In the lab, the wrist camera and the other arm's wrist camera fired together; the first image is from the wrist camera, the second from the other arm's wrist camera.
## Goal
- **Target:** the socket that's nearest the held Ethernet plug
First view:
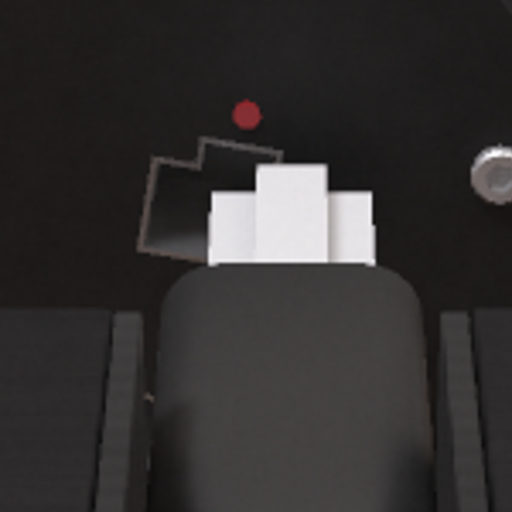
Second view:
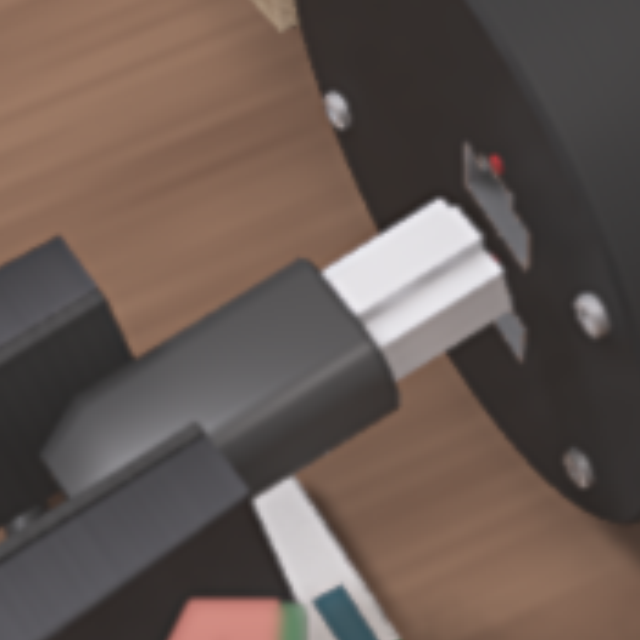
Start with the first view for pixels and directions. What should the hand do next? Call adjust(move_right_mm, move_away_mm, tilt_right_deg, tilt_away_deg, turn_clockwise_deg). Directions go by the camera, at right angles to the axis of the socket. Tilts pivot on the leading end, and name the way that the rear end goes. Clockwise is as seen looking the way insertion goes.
adjust(-4.8, 1.7, -3, -6, 10)
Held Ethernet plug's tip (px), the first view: (291, 231)
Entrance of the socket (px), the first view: (228, 218)
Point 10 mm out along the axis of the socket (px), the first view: (220, 272)
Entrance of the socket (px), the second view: (496, 208)
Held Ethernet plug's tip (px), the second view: (477, 252)
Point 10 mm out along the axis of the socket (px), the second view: (412, 249)
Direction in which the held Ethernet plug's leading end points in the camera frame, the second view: [0.83, -0.53, 0.16]
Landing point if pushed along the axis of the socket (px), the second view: (520, 231)
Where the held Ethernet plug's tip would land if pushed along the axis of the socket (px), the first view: (293, 205)
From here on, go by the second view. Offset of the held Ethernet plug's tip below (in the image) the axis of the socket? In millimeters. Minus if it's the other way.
3.2
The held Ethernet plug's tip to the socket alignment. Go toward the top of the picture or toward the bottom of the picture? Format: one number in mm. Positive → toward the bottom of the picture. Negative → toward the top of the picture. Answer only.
-3.2
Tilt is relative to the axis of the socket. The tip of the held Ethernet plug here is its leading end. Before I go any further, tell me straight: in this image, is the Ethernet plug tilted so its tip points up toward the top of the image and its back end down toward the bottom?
Yes
